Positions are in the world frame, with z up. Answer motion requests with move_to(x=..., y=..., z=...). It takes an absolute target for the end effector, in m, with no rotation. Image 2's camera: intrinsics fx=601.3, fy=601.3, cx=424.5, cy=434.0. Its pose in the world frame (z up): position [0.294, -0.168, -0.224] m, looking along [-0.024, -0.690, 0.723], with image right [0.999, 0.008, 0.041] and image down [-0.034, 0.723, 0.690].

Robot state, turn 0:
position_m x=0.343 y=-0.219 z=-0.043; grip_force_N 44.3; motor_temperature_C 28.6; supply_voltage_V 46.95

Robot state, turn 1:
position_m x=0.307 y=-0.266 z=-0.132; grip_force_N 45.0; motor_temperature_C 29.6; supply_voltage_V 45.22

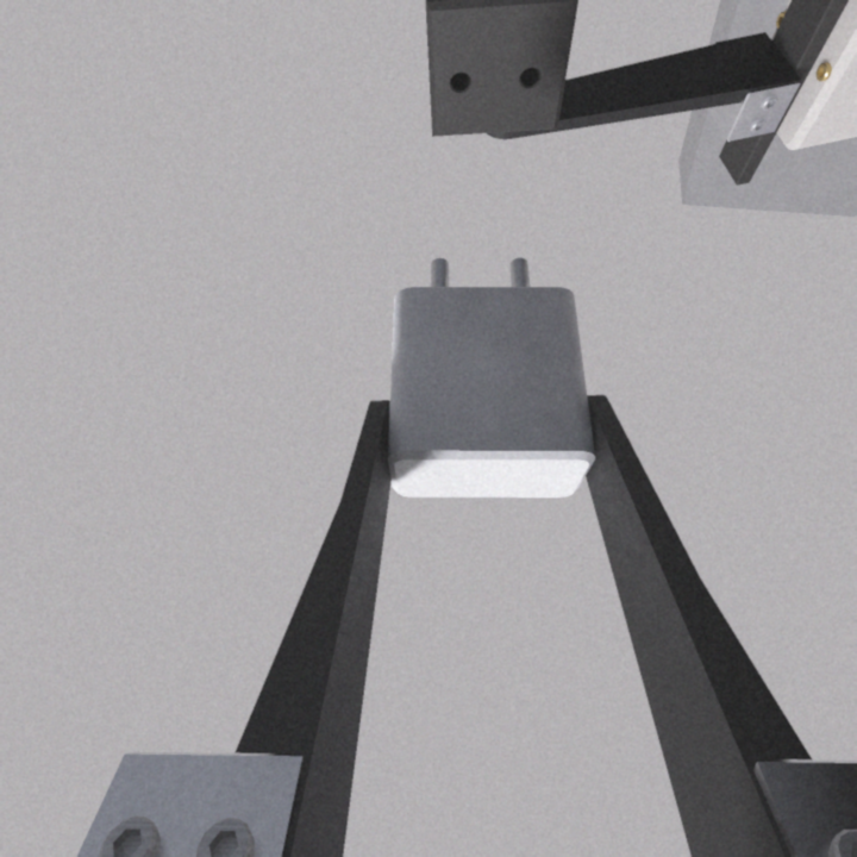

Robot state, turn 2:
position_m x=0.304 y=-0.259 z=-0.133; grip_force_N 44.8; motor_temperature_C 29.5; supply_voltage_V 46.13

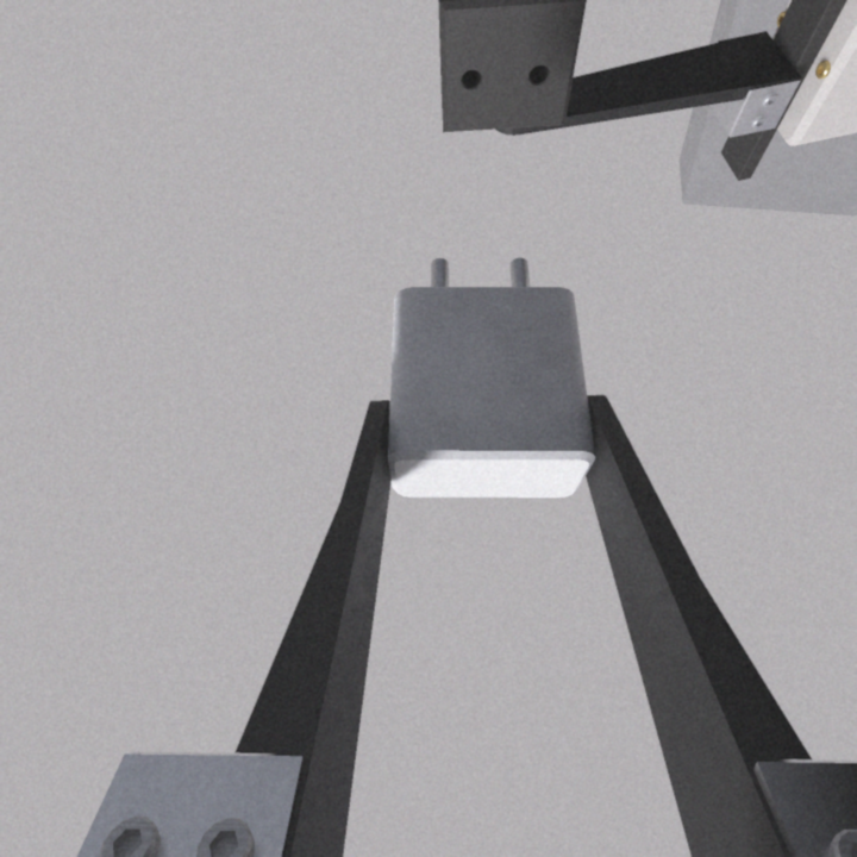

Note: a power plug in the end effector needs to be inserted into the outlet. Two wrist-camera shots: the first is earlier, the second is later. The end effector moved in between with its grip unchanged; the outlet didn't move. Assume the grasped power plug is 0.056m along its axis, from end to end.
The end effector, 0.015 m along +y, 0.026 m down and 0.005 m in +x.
move_to(x=0.309, y=-0.244, z=-0.159)
